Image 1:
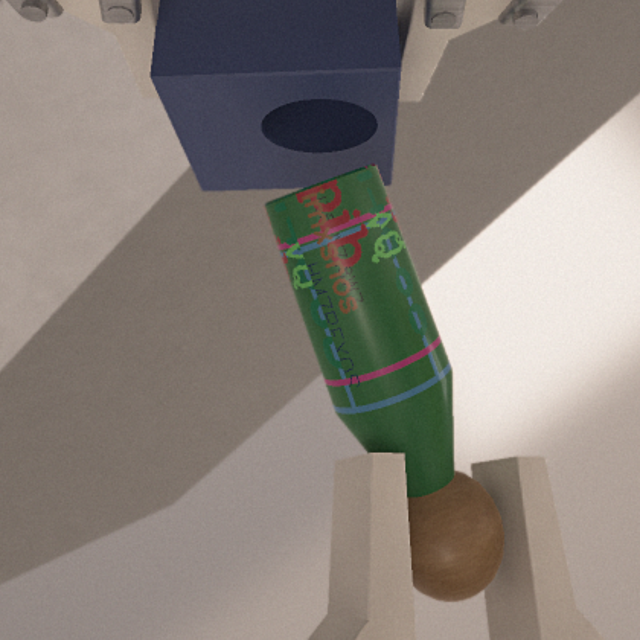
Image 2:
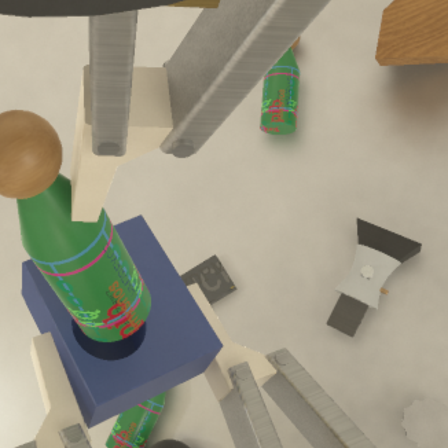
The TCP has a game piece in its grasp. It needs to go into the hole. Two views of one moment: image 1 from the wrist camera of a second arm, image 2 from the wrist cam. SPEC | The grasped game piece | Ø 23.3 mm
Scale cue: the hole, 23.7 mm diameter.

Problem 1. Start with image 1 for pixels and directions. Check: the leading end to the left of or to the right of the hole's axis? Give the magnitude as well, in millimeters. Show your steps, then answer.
Leading end at [319, 183], hole at [319, 127]
Gap along the axis ≈ 12.3 mm
Pushed straight in, it lands at [318, 127]
Its miss has a component of 0.7 px to the left
Scale that way ≈ 4.93 px/mm
Offset = 0.7 / 4.93 = 0.1 mm
Answer: left, 0.1 mm

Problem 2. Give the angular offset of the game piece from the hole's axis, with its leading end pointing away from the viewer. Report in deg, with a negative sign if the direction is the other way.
-22

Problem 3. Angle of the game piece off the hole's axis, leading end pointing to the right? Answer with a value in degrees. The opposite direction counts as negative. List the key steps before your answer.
Leading end at [319, 183]
50 mm back along its center line: [411, 439]
If it were straight, that would be at [324, 471]
The difference has a component of 94.3 px to the right
At about 5.78 px/mm, that's 94.3 / 5.78 = 16.3 mm
Its rear end leans asin(16.3 / 50) = 19° that way, so its leading end points to the left
Answer: -19
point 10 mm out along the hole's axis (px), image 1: [320, 172]
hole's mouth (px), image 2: [109, 324]
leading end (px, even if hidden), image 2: [114, 308]
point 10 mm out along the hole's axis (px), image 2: [113, 311]
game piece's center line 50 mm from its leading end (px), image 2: [47, 201]
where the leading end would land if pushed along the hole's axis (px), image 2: [109, 324]
